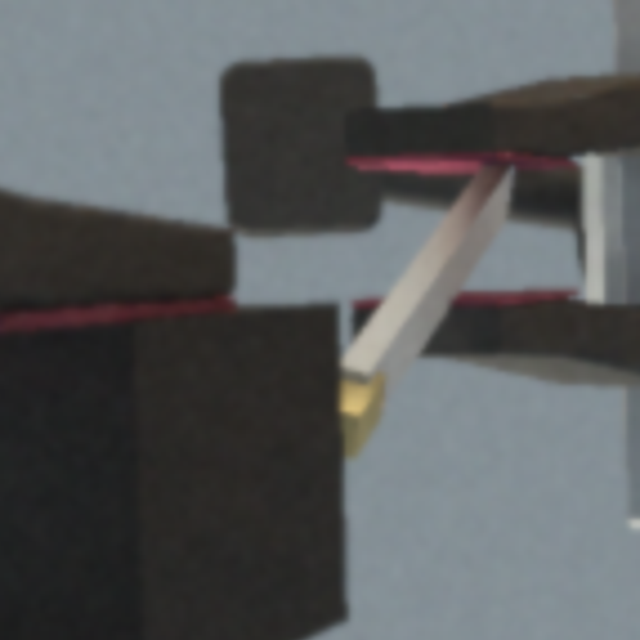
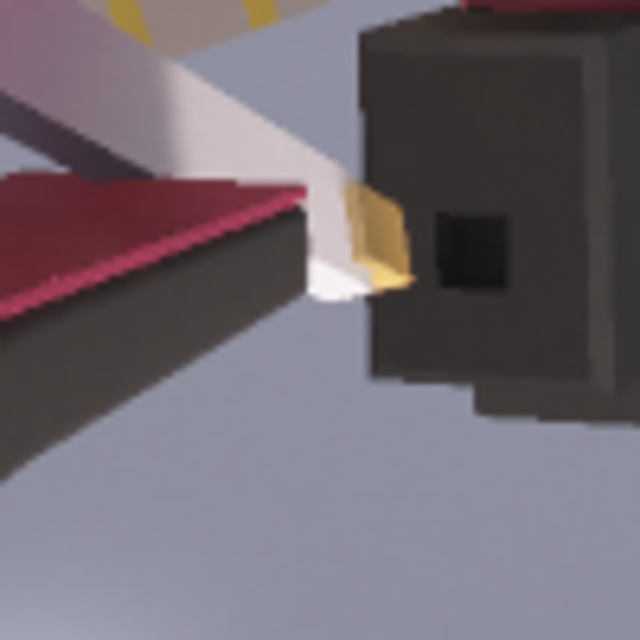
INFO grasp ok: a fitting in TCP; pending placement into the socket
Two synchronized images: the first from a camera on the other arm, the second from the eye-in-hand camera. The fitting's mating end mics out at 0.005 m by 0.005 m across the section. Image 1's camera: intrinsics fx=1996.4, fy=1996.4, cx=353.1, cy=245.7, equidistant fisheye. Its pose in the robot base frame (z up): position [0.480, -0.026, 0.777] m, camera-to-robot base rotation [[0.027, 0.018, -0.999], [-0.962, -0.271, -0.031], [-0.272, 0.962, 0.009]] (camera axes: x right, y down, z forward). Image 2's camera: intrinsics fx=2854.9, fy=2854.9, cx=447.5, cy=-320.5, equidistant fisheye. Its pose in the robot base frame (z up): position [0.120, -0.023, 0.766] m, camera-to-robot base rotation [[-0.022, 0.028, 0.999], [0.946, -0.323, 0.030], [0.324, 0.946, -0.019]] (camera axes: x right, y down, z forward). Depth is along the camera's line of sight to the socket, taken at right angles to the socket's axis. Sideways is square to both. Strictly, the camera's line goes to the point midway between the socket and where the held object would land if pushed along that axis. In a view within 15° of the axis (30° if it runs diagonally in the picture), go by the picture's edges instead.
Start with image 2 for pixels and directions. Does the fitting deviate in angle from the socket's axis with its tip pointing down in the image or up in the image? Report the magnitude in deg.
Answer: Down, 19°
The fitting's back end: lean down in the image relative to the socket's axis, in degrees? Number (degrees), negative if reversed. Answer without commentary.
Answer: -19
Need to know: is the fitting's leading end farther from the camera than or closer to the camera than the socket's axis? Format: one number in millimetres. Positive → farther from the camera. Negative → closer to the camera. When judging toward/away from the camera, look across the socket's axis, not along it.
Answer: -1.7
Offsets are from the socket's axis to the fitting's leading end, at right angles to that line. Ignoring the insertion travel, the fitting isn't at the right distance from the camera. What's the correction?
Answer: Move it farther from the camera.
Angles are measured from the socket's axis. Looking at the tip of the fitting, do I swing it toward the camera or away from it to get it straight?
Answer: Toward
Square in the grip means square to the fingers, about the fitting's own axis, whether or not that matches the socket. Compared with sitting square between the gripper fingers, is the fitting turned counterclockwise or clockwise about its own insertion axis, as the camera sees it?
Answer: Counterclockwise
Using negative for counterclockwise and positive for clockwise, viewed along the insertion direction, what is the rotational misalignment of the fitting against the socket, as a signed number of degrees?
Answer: -17°
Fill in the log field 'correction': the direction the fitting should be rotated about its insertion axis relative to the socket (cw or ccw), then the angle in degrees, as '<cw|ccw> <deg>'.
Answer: cw 17
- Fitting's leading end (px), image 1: (330, 430)
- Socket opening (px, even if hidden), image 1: (250, 490)
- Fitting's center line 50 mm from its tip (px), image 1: (476, 219)
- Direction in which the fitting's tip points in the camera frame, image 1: [-0.31, 0.39, -0.87]
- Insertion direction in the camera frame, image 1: [-0.38, 0.01, -0.93]
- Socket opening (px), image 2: (472, 252)
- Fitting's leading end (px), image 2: (371, 254)
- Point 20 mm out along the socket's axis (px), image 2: (355, 310)
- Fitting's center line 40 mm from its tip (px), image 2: (92, 97)
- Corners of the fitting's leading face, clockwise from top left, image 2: (330, 226), (401, 208), (413, 282), (341, 300)
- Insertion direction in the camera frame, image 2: [0.38, 0.00, 0.93]
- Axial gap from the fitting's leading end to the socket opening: 17.8 mm
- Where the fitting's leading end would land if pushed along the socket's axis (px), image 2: (474, 207)
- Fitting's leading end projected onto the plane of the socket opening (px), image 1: (246, 451)
